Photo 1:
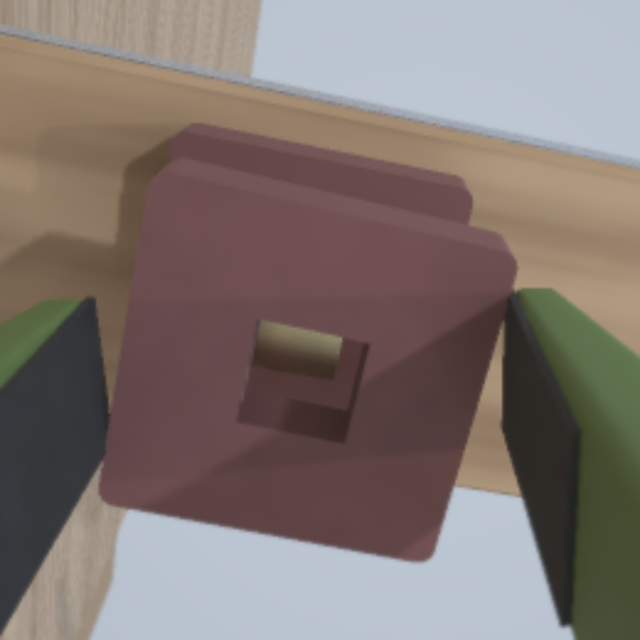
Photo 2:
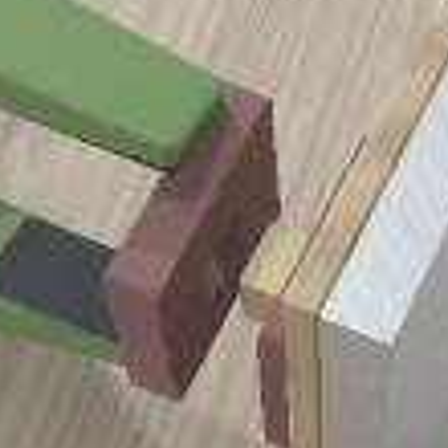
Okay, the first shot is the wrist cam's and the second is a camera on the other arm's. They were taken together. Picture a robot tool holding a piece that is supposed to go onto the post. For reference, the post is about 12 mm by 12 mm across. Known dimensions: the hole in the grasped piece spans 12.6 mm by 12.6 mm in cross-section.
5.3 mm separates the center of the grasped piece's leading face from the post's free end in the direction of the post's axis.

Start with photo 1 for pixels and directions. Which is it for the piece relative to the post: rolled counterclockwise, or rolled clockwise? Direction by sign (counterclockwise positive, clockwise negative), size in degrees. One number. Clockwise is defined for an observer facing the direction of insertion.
-2
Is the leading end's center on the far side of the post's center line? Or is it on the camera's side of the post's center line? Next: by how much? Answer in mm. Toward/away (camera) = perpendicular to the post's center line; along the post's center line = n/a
Far side, 0.7 mm
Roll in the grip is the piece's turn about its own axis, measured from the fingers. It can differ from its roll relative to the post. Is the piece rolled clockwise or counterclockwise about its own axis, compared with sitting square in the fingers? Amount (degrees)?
Clockwise, 15°
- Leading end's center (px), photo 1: (307, 353)
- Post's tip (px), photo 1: (295, 329)
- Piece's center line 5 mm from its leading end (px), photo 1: (304, 369)
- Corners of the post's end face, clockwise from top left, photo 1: (255, 275), (351, 293), (333, 380), (240, 364)
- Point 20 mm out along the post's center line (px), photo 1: (280, 394)
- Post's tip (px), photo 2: (256, 269)
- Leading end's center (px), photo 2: (224, 254)
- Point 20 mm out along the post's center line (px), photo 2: (147, 225)
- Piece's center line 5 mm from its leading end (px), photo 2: (197, 243)
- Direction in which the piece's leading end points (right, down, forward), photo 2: [0.92, 0.35, -0.18]
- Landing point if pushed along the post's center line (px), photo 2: (254, 266)
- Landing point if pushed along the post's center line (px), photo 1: (310, 337)
